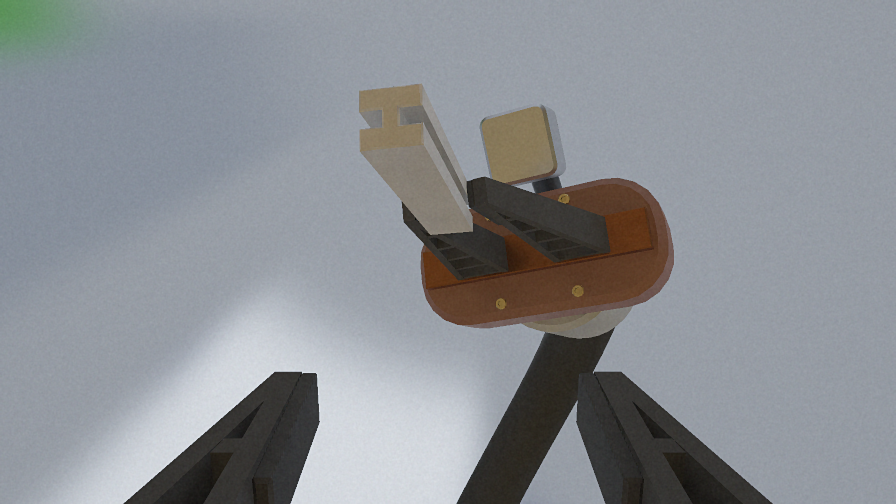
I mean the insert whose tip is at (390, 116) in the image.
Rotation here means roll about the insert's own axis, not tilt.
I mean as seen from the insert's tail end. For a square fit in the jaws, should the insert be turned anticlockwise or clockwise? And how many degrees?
4 degrees clockwise
